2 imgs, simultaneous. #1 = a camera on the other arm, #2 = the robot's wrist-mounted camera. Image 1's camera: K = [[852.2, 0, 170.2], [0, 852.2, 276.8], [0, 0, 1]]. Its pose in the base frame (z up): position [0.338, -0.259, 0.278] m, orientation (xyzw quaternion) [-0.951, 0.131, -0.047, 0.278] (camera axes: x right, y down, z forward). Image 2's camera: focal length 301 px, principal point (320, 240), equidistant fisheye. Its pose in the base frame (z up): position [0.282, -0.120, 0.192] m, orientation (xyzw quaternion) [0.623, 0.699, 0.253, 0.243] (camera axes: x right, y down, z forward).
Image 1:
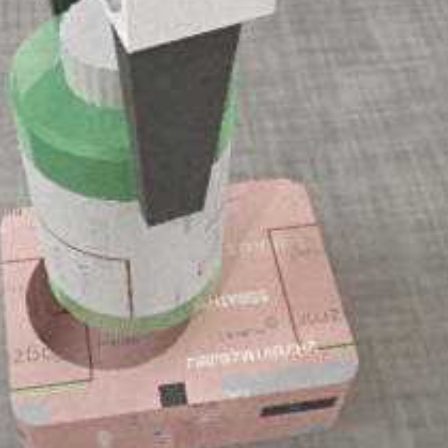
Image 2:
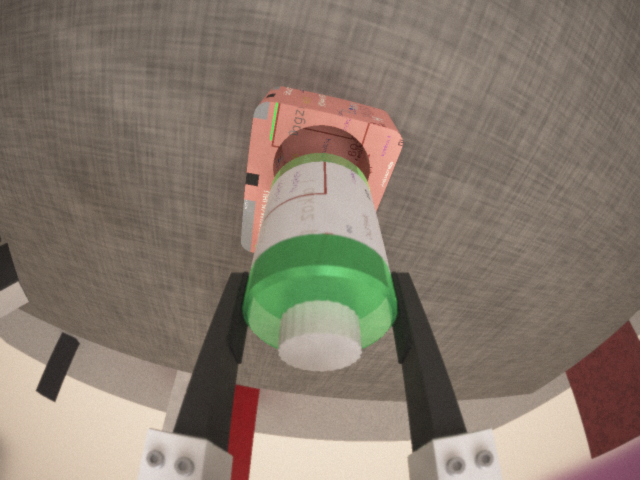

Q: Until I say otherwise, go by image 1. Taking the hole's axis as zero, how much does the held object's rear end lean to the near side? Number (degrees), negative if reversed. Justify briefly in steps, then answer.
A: If it were straight, the held object would be seen about 34° from end-on
It's seen about 35° from end-on
Its rear end leans 35 - 34 = 1° to the far side, so its leading end points to the near side
Answer: -1

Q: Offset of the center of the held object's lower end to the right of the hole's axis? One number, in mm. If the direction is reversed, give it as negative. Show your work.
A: Leading end at (134, 263), hole at (110, 294)
Gap along the axis ≈ 14.6 mm
Pushed straight in, it lands at (135, 287)
Its miss has a component of 24.6 px right
Scale that way ≈ 3.04 px/mm
Offset = 24.6 / 3.04 = 8.1 mm
Answer: +8.1

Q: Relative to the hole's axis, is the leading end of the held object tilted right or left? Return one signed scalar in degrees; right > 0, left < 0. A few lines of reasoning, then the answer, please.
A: Leading end at (134, 263)
50 mm back along its center line: (127, 156)
If it were straight, that would be at (130, 158)
The difference has a component of 2.7 px left
At about 3.76 px/mm, that's 2.7 / 3.76 = 0.7 mm
Its rear end leans asin(0.7 / 50) = 1° that way, so its leading end points right
Answer: +1

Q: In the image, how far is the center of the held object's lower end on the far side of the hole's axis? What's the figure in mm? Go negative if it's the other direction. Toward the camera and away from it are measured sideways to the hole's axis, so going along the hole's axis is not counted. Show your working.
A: Image 1: leading end at (134, 263), hole at (110, 294)
Image 2: leading end at (319, 197), hole at (321, 170)
Let g be the gap along the axis, d the offset away from image 1's camera, and s the offset to the right in image 1
s ≈ 8.1 mm
In image 1 it looks 9.3 mm out along the axis: 0.53 g + 0.85 d - 0.02 s = 9.3
In image 2 it looks -0.1 mm across the axis (right is positive): 0.96 d - 0.26 s = -0.1
Solving: g = 14.5 mm, d = 2.1 mm
Answer: +2.1

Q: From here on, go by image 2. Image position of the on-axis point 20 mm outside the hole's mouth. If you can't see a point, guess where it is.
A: (320, 189)

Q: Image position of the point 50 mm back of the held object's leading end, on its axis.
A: (319, 262)

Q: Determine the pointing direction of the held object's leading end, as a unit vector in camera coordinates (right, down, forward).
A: [0.00, -0.65, 0.76]

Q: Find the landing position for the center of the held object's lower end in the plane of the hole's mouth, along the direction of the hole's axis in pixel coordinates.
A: (320, 183)

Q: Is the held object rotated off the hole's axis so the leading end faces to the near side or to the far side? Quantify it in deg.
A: 0 degrees
